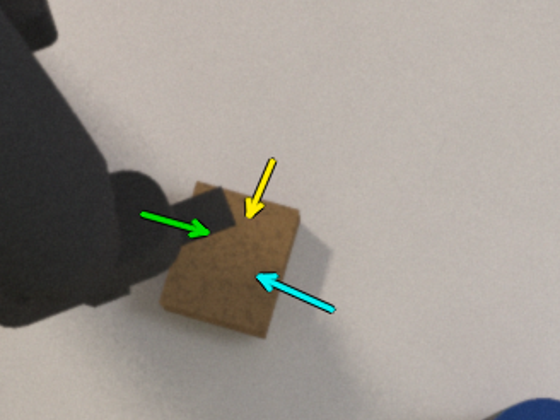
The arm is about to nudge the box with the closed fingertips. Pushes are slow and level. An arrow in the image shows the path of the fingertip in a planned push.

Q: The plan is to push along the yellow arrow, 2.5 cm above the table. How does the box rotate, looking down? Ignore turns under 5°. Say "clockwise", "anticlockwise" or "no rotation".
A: no rotation
